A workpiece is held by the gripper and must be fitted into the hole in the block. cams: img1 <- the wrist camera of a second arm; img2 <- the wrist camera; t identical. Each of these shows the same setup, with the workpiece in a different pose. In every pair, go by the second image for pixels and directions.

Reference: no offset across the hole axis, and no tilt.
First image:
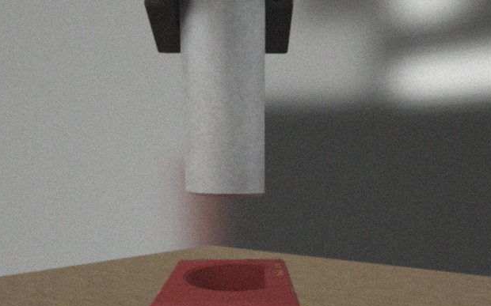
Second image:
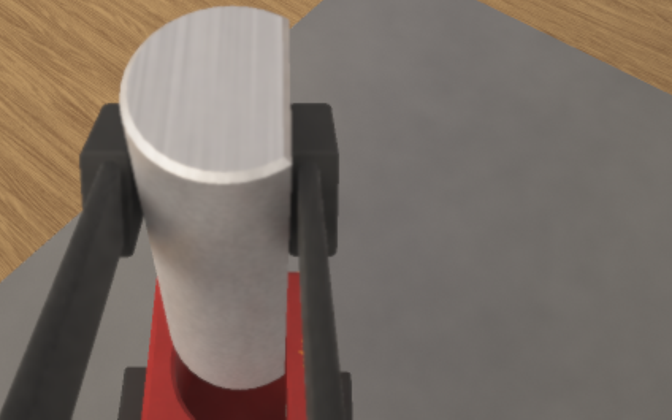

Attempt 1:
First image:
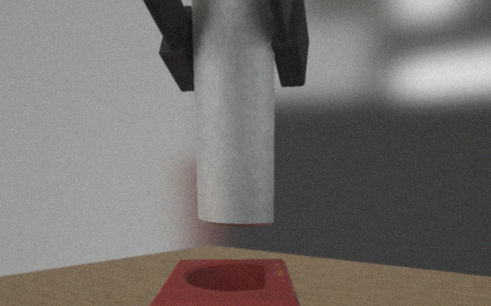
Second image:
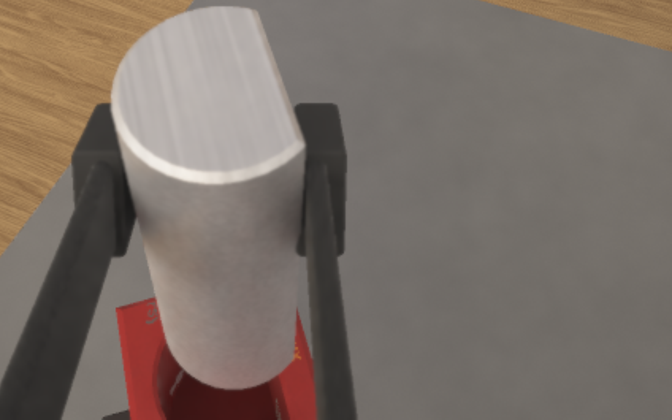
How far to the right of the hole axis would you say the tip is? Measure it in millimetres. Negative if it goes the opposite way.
+2.2

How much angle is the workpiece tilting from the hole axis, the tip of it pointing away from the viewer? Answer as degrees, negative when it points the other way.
0

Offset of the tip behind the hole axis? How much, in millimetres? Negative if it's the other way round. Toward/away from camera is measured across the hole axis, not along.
+5.8

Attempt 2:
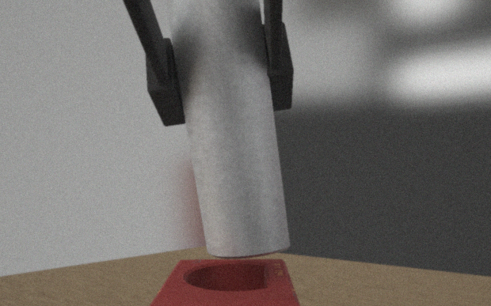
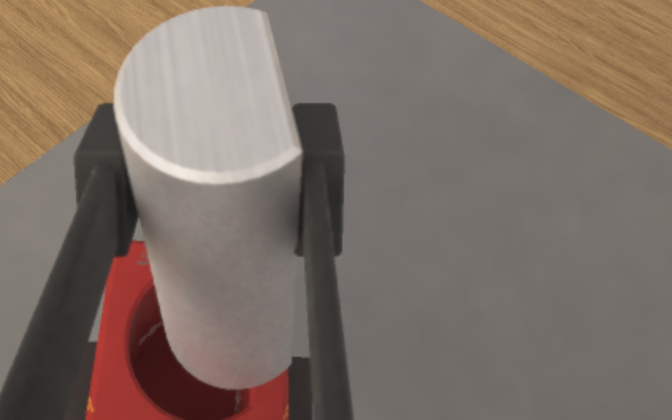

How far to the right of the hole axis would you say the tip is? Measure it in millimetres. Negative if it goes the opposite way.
+5.8

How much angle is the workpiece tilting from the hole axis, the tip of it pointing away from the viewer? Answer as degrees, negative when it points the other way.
+2

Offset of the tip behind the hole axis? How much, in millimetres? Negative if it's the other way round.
+3.1

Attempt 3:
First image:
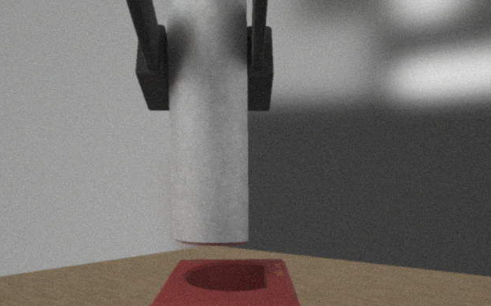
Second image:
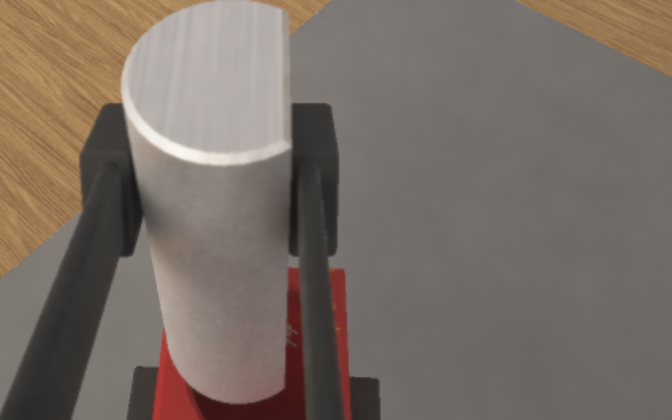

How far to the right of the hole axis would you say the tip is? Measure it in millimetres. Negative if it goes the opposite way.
-5.0

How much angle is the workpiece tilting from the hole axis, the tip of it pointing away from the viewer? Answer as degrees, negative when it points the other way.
-4

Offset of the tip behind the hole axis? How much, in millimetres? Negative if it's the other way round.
+3.4
